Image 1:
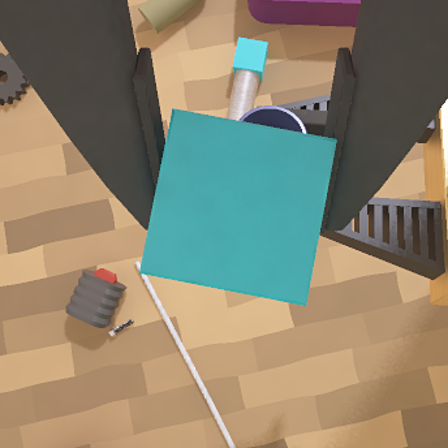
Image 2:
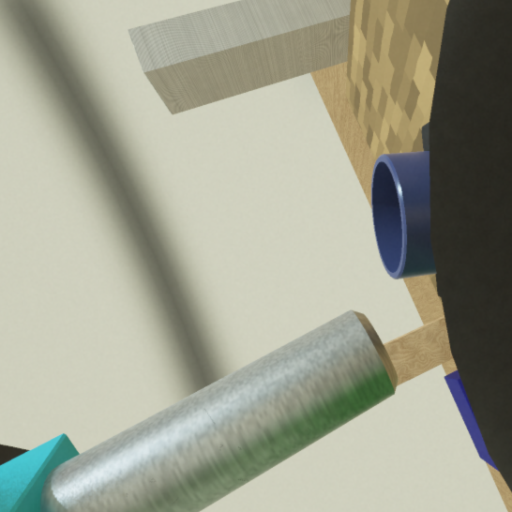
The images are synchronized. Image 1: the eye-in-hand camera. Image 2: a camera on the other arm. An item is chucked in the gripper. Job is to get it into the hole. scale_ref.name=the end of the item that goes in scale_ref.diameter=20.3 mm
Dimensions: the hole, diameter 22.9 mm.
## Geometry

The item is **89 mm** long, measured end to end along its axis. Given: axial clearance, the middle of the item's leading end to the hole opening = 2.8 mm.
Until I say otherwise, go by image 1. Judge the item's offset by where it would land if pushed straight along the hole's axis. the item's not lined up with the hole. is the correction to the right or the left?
to the right

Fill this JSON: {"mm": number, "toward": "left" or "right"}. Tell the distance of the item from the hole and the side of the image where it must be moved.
{"mm": 6.9, "toward": "right"}

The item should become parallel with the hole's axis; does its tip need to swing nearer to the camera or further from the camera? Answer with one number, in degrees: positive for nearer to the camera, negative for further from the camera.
+19

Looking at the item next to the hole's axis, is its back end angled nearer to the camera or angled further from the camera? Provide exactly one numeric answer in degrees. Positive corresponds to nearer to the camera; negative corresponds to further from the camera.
+19

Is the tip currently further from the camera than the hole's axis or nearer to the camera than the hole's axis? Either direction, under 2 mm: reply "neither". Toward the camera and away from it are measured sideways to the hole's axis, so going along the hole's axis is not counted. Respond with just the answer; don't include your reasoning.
nearer

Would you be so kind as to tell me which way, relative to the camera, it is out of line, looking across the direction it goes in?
Toward the camera
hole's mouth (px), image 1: (270, 137)
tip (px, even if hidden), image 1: (244, 210)
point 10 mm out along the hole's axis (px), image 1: (271, 123)
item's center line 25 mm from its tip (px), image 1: (243, 210)
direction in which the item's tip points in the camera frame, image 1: [0.01, 0.05, 1.00]
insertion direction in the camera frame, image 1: [0.00, 0.38, 0.93]
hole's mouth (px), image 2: (385, 217)
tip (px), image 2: (379, 346)
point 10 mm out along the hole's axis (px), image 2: (337, 222)
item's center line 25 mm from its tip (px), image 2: (273, 406)
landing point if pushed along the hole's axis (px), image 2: (392, 344)
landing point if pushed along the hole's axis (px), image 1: (244, 213)
